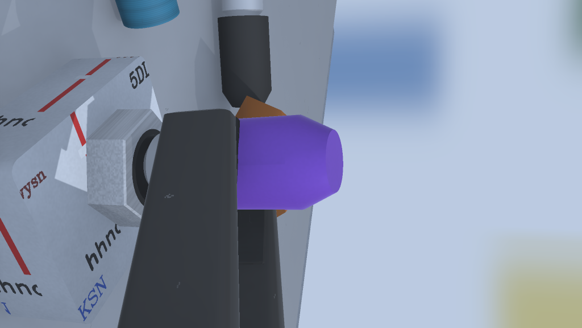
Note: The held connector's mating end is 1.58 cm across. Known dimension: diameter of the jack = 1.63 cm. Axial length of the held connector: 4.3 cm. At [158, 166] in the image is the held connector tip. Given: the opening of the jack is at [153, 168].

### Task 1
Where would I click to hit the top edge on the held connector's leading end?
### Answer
[157, 143]
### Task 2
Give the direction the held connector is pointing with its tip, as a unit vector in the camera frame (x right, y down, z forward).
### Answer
[-0.94, 0.03, 0.35]
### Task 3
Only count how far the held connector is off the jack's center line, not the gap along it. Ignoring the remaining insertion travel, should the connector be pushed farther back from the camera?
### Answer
Yes.
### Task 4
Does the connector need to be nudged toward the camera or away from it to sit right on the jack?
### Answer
Away from it
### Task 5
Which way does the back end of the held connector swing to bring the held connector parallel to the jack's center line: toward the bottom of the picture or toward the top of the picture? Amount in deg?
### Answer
2 degrees down
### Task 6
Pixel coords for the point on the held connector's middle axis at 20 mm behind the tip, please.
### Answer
[234, 164]
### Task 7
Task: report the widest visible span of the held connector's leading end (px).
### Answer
47
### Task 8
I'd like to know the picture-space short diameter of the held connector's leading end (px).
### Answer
28
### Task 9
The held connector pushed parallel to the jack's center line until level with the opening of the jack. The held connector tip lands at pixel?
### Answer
[150, 166]
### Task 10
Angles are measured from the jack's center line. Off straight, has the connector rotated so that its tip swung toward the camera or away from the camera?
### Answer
Away from the camera
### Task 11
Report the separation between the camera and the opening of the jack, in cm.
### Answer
12.6 cm
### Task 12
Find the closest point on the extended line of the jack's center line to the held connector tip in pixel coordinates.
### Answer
[161, 169]
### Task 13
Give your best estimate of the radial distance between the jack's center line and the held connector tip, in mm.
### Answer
1.5
